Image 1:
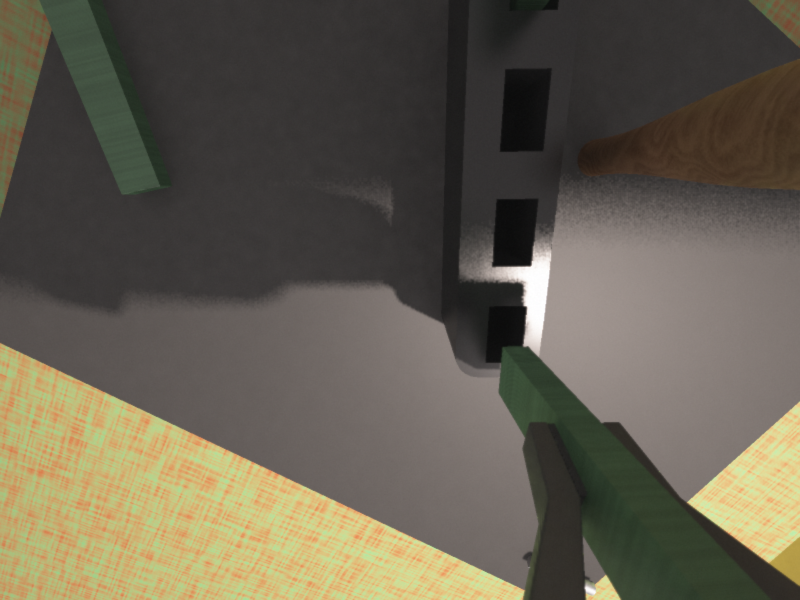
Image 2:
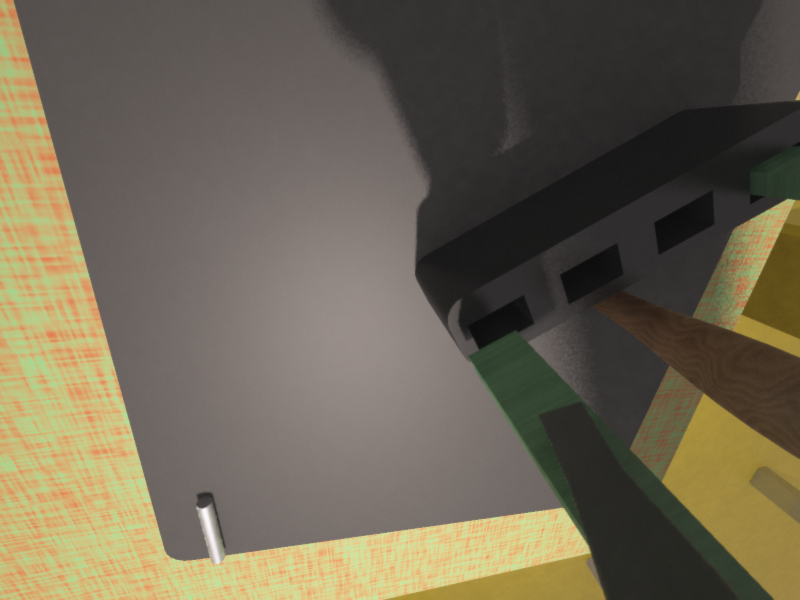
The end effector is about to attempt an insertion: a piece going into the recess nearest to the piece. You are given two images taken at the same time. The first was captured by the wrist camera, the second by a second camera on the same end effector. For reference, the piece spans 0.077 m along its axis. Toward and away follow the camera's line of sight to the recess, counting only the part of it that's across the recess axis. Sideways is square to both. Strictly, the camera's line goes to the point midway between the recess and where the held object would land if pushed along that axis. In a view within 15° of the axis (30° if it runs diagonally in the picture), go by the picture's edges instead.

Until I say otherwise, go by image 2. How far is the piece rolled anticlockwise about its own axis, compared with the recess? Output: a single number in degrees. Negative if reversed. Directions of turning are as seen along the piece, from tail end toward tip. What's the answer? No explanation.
-0.7

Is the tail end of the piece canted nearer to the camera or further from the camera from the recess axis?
Further
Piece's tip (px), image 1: (512, 369)
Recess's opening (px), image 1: (505, 335)
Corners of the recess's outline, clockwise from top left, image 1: (489, 306), (527, 305), (521, 362), (485, 363)
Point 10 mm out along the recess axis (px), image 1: (514, 347)
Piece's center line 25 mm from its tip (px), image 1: (547, 415)
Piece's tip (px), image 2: (495, 351)
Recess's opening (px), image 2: (501, 324)
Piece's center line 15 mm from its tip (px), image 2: (519, 382)
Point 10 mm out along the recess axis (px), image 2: (515, 339)
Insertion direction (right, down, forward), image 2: [-0.20, -0.41, 0.89]
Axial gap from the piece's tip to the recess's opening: 10.8 mm
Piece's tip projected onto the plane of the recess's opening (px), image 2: (481, 335)
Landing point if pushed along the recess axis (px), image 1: (503, 355)

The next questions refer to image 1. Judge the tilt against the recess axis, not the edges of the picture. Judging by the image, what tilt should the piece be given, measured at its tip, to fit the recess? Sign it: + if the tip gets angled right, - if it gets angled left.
3.5°

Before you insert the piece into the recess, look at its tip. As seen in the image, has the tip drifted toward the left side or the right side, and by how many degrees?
The left side, 3.5 degrees
